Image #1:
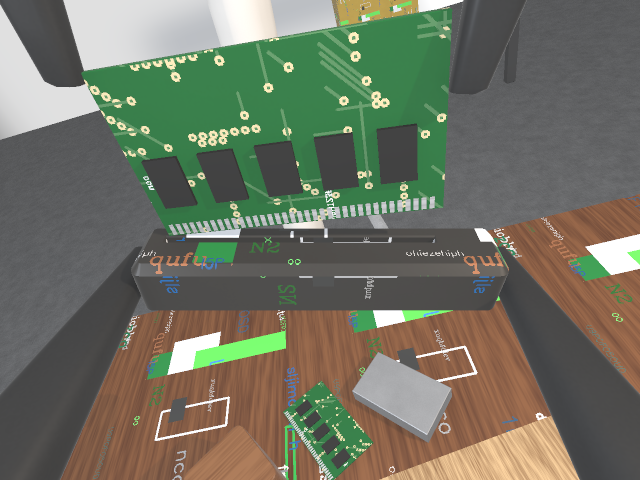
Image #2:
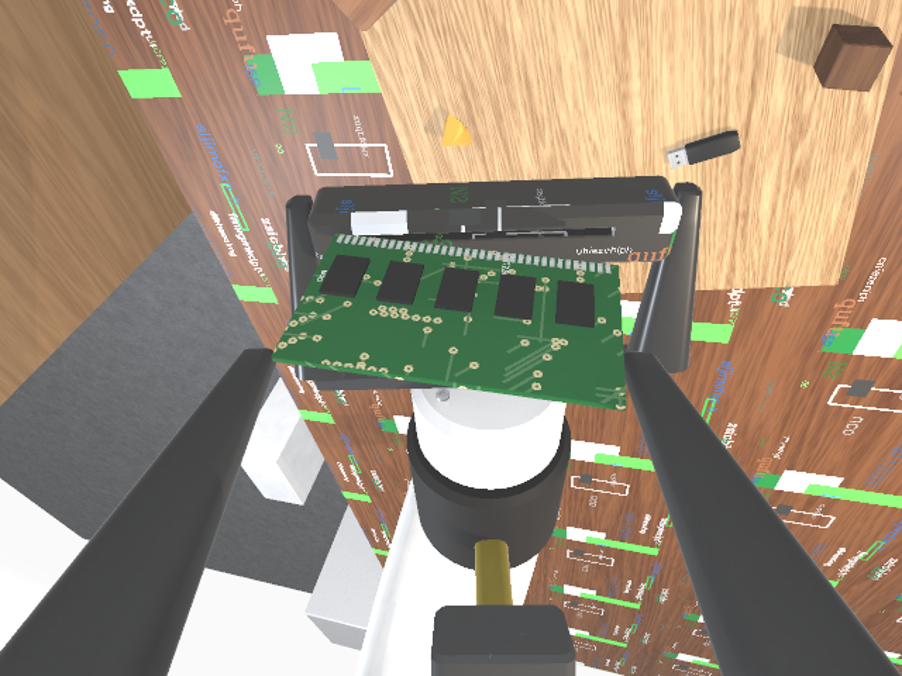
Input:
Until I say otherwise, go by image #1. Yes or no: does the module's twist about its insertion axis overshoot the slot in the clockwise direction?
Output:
Yes
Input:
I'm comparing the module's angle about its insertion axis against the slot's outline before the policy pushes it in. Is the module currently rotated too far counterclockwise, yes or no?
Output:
No.
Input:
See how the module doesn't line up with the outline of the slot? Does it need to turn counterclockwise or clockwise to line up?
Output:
counterclockwise
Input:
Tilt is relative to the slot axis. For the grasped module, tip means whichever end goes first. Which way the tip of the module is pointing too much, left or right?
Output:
It points too much to the right.
